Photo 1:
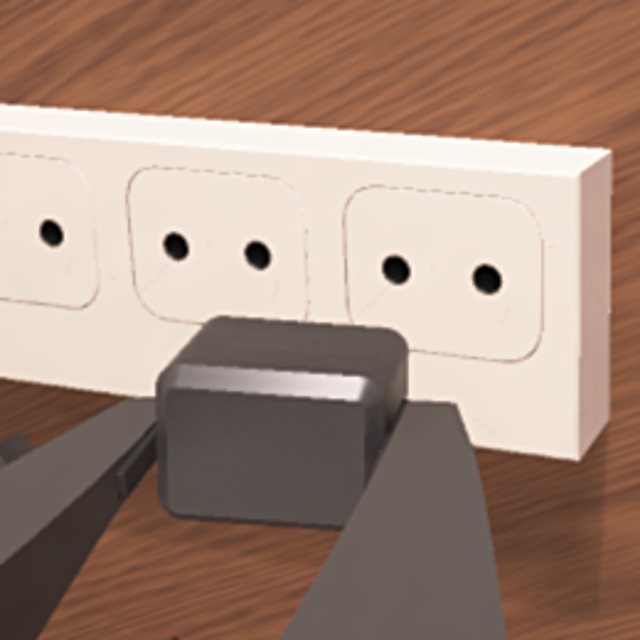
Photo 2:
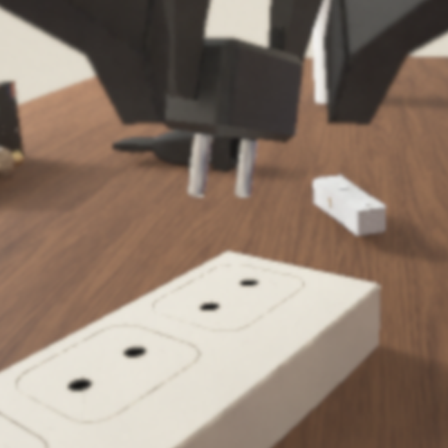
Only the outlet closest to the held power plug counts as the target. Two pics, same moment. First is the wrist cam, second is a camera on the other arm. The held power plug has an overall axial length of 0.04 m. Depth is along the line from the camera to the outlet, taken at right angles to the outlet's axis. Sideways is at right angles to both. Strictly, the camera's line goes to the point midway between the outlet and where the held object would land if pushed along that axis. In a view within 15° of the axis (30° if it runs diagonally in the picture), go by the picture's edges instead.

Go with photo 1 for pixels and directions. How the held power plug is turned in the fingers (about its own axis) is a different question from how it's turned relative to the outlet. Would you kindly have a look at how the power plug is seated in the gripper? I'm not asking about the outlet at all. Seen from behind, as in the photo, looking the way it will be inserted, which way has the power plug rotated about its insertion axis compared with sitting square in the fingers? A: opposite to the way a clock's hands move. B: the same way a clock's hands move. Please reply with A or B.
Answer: B
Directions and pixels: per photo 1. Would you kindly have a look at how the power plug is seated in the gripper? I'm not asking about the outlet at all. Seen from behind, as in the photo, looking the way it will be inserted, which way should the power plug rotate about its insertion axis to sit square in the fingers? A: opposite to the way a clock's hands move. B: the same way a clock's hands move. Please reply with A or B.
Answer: A
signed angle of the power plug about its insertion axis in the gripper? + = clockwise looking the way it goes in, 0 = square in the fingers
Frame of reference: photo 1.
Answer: +4°
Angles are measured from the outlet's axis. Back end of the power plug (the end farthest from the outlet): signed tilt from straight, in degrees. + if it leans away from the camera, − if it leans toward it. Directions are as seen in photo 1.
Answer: -12°
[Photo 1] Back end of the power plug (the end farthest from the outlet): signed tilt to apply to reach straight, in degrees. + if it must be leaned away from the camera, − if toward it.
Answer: 12°
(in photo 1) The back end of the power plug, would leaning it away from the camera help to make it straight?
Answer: Yes
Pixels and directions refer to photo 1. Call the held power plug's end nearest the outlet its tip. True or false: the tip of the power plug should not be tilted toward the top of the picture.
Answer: True
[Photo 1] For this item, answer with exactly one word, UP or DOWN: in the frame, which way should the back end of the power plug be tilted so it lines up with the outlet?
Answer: UP
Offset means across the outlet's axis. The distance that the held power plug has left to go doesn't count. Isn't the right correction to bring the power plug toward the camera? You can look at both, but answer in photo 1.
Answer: Yes
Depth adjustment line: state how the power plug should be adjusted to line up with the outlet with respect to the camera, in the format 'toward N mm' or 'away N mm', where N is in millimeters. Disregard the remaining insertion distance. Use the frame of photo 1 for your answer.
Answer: toward 7.2 mm
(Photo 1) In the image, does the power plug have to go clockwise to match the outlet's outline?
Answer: No.
